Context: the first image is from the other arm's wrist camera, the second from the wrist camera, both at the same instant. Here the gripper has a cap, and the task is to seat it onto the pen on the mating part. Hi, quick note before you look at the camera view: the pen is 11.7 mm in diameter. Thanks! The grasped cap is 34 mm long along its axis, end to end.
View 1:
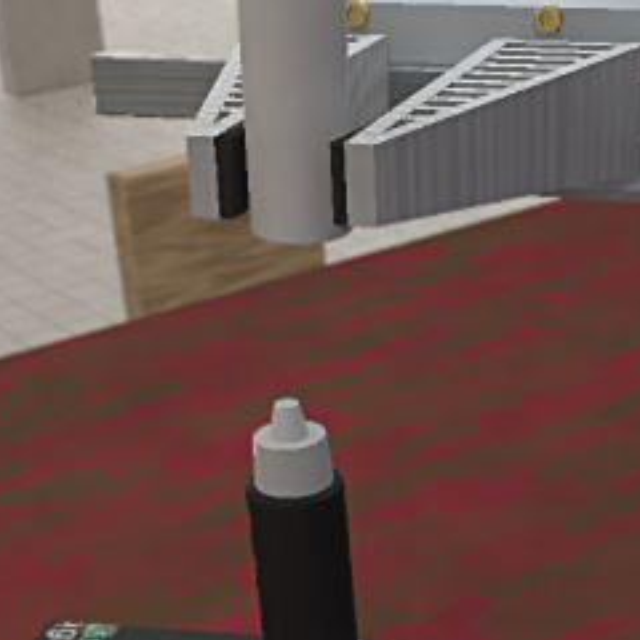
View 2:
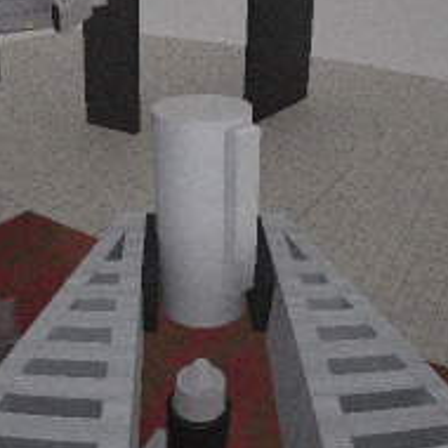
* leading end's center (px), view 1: [302, 228]
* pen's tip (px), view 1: [286, 403]
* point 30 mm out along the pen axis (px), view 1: [265, 198]
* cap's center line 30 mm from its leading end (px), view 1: [292, 7]
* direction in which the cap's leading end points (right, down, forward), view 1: [-0.01, 0.83, 0.55]
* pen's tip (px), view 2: [201, 363]
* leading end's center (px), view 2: [203, 302]
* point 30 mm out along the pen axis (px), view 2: [208, 240]
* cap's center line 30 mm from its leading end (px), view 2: [201, 135]
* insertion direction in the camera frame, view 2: [-0.01, 0.91, 0.41]
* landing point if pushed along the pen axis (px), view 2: [198, 395]
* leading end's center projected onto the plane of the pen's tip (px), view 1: [316, 379]
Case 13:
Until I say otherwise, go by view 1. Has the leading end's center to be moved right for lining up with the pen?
no
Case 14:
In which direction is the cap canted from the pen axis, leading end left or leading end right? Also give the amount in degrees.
left, 3 degrees
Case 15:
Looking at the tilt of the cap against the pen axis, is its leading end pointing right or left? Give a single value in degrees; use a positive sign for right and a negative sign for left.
-3
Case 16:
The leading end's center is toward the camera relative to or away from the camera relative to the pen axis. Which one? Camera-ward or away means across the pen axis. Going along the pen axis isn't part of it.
away
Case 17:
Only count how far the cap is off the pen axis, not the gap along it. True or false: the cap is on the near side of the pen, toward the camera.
False
